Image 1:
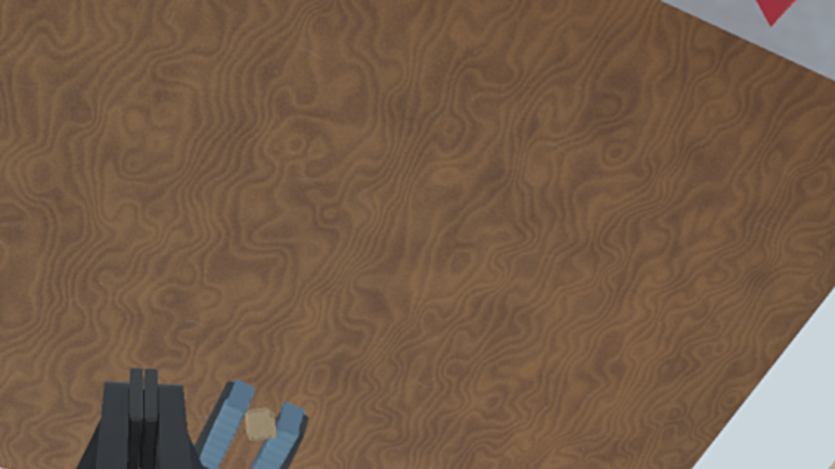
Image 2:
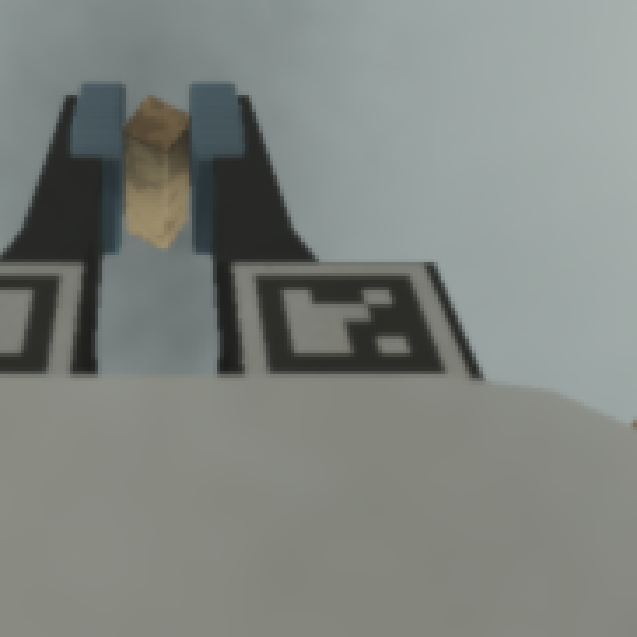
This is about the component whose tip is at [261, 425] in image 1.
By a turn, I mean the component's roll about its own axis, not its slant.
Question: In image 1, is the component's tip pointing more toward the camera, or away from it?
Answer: toward
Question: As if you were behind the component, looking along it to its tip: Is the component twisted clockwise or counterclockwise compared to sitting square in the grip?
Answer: clockwise
